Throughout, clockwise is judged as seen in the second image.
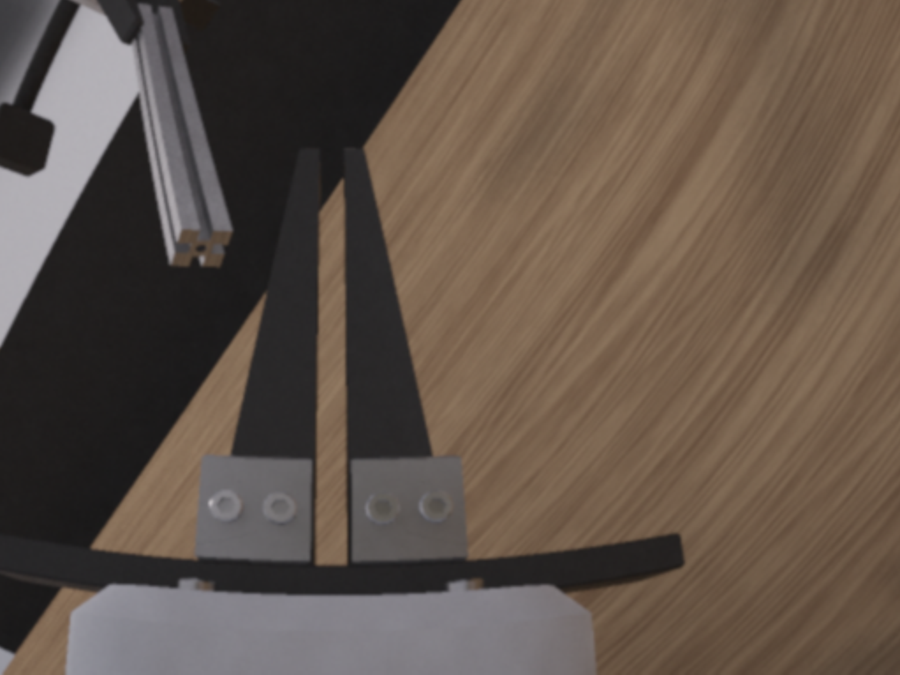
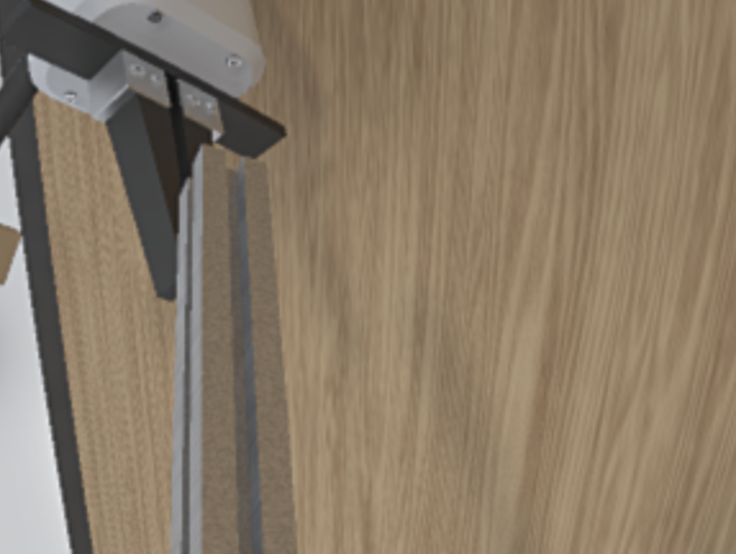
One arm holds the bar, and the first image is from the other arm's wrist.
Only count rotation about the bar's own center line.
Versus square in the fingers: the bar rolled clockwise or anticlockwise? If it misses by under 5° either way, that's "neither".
clockwise
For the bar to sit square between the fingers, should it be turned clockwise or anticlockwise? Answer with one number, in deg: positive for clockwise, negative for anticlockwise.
-21
